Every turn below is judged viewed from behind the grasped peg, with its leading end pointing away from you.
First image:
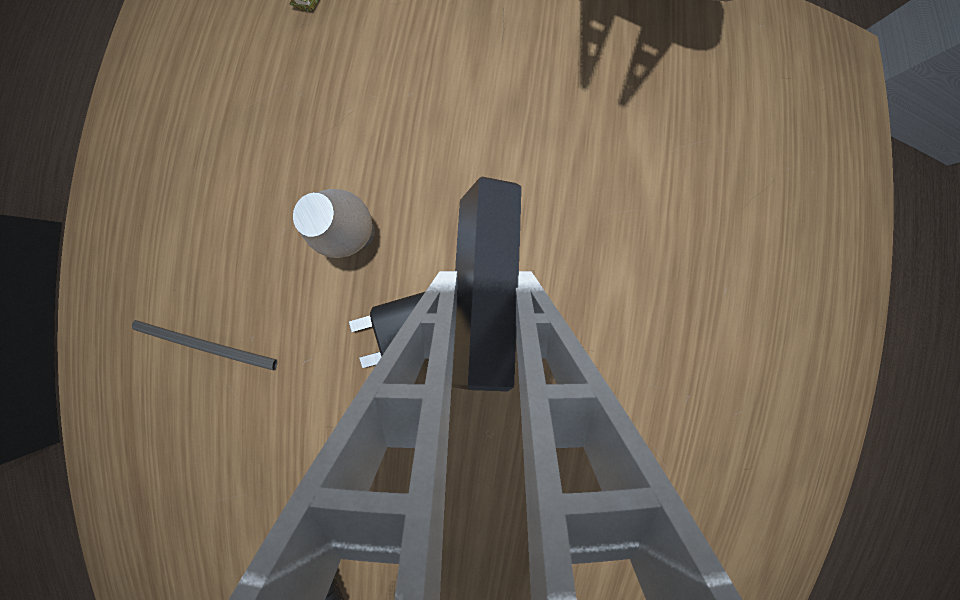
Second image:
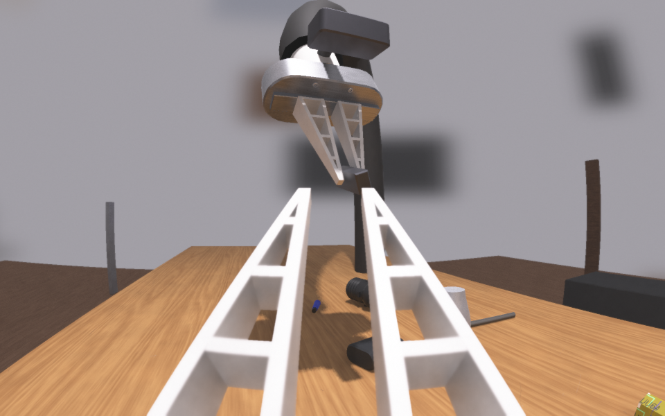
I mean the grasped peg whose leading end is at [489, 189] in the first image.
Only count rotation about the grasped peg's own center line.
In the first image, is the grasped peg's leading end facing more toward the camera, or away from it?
away
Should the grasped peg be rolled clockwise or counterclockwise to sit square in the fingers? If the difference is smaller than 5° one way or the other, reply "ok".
counterclockwise
